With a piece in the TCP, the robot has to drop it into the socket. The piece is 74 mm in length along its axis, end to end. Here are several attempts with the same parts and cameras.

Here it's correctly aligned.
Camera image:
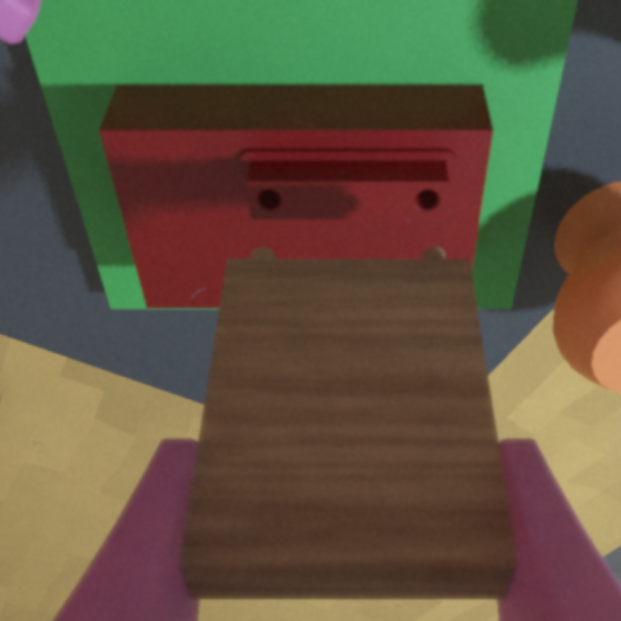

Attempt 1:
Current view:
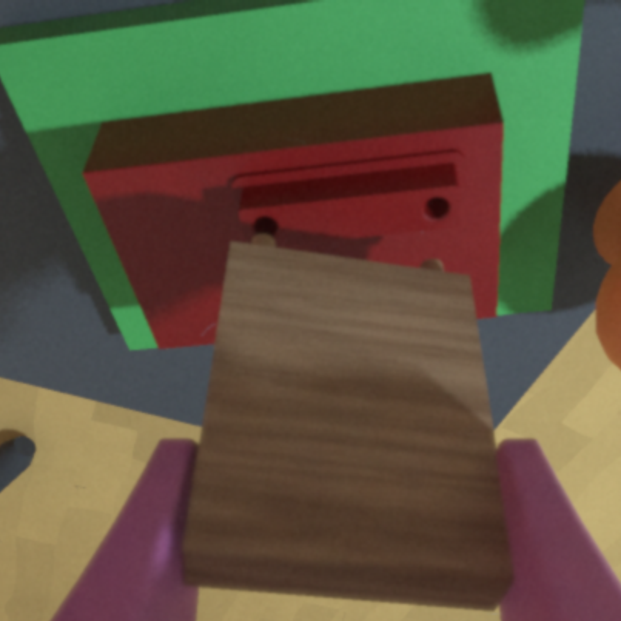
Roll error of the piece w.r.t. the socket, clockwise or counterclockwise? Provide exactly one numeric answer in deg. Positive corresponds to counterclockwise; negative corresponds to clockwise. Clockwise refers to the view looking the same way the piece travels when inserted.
-17
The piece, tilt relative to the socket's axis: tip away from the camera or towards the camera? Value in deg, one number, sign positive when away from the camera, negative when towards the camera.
0
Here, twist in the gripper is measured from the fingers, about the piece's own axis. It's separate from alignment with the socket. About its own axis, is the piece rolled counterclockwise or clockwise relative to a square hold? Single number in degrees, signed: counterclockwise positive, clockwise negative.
-10
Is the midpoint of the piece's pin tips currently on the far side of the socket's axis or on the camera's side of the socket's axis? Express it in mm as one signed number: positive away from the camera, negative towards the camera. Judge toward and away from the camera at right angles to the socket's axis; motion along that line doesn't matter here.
5.6
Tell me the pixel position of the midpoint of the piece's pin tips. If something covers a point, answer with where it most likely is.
[348, 254]
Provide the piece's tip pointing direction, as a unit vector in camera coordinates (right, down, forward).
[0.00, -0.79, 0.61]

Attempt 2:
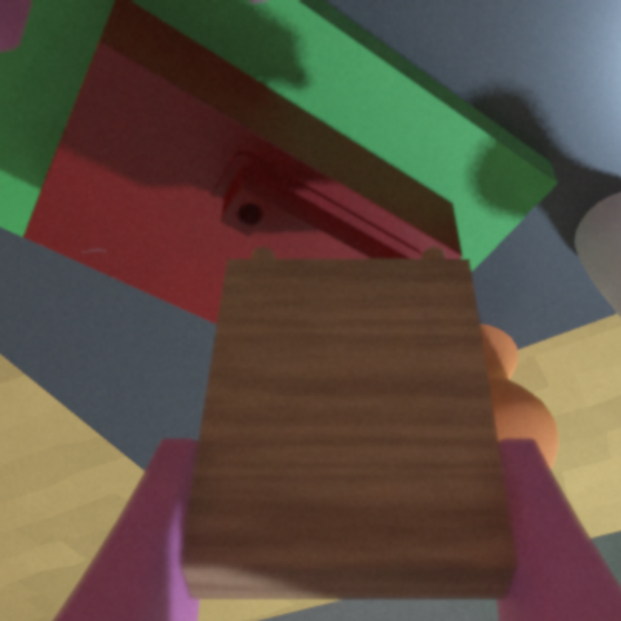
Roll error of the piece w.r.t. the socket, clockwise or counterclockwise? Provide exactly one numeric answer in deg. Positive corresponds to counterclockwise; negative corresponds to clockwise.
34
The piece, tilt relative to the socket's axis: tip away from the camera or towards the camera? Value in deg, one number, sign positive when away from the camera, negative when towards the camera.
1
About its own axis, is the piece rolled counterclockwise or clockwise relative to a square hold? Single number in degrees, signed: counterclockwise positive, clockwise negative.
0
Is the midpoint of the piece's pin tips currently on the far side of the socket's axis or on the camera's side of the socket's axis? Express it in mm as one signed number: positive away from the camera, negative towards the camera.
-3.8
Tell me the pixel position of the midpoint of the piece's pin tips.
[348, 254]
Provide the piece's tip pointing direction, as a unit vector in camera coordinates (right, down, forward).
[0.00, -0.79, 0.62]

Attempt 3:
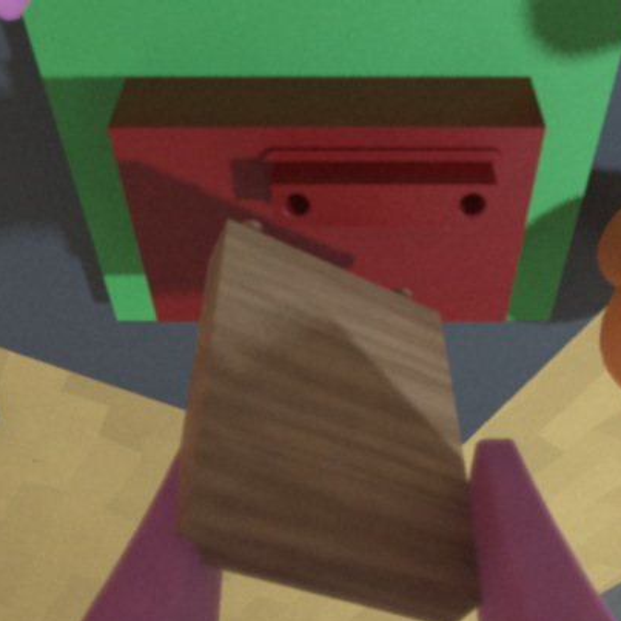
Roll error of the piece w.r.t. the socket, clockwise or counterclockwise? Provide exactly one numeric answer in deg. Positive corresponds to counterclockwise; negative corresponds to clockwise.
-29
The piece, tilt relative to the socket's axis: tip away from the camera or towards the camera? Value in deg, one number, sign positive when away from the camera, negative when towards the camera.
2
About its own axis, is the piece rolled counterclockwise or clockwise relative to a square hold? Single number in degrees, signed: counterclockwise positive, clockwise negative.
-29
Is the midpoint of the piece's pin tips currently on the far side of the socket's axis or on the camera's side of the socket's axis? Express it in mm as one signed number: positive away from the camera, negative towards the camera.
10.6
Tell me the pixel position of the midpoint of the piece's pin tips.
[328, 263]
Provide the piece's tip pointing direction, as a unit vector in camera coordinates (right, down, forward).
[-0.03, -0.76, 0.65]

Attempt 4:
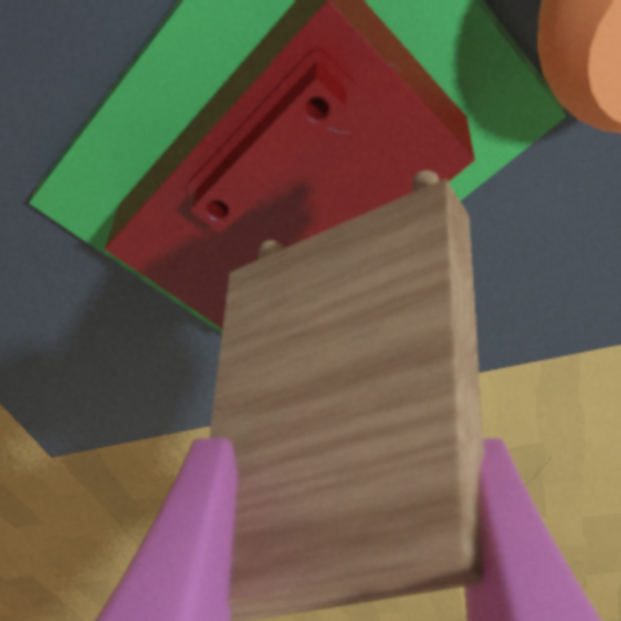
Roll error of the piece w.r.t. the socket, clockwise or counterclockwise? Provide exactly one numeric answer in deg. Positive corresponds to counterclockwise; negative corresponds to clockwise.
-13
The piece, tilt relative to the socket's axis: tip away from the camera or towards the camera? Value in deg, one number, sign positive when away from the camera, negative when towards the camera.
-11
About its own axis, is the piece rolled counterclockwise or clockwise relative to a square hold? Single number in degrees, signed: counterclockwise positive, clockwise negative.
31
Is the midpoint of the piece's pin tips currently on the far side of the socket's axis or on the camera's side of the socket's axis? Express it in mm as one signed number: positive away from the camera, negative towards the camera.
-9.2
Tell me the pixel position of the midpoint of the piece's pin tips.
[344, 215]
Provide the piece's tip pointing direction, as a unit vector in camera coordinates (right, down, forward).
[0.03, -0.89, 0.46]
